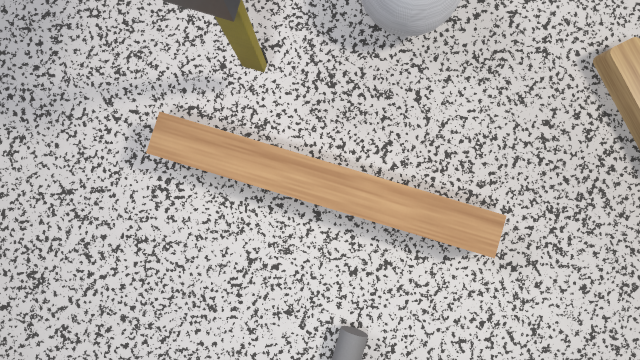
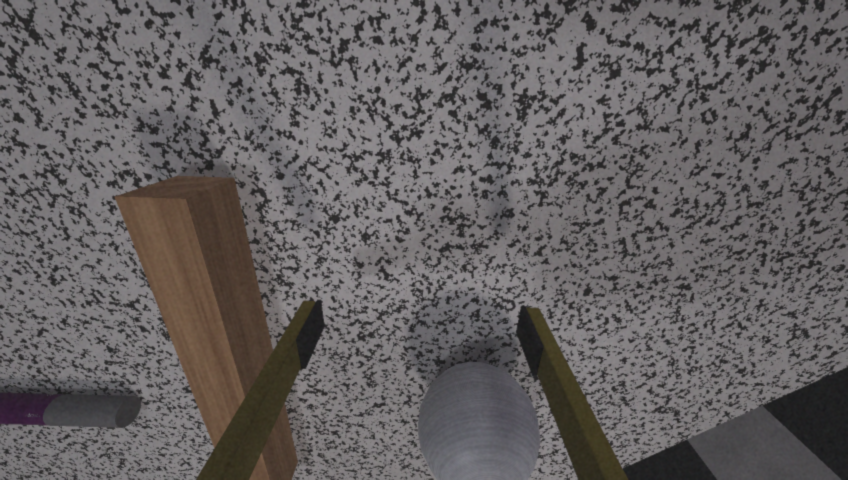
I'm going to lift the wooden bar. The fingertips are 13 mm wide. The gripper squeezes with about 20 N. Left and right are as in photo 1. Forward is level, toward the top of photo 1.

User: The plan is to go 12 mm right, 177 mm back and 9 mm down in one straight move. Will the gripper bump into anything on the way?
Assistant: Yes
